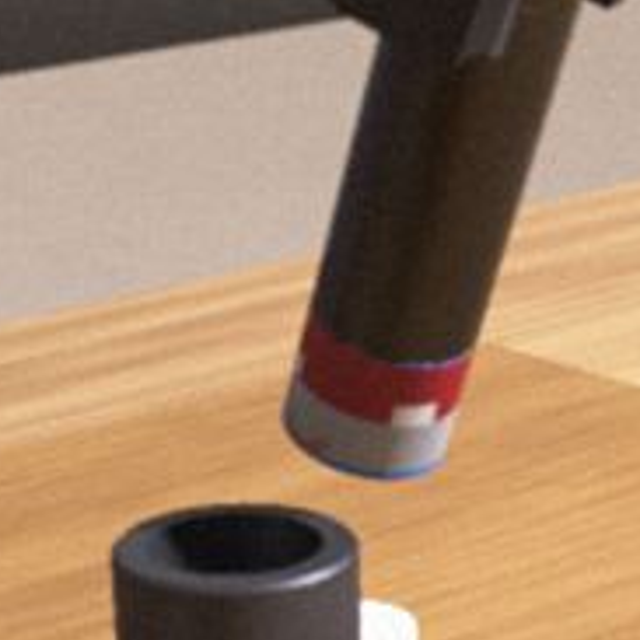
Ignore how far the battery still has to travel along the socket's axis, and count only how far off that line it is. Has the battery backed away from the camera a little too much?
Yes

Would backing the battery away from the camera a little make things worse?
Yes

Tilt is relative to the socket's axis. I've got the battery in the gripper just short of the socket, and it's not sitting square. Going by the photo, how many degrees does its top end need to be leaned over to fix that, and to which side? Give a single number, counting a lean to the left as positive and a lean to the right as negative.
13°

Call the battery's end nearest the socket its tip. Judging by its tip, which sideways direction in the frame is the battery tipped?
Left

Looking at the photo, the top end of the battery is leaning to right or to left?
right

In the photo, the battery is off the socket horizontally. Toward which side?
The right side

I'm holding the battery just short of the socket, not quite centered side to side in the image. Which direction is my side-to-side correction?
Leftward.

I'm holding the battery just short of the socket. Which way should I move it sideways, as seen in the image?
Left.

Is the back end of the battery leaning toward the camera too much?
Yes
